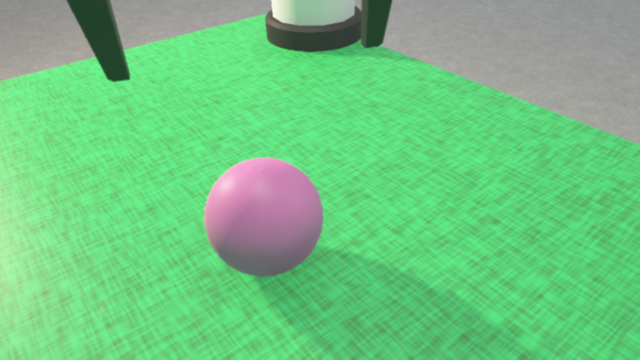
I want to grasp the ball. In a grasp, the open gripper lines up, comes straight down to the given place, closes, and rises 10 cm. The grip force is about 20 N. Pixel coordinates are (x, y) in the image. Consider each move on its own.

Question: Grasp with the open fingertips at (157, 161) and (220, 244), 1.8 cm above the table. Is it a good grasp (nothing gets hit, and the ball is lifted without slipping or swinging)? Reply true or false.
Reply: false

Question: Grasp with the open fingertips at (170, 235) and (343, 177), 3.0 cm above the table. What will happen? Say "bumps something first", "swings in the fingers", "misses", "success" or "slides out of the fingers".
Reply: success

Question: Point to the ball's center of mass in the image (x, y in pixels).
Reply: (264, 216)

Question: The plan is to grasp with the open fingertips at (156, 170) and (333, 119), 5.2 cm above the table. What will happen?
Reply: The fingers miss it, and close on air.

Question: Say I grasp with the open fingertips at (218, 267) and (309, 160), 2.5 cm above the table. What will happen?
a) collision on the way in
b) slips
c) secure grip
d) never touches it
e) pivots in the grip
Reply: c

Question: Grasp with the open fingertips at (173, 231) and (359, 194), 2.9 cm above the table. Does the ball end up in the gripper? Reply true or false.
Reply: true
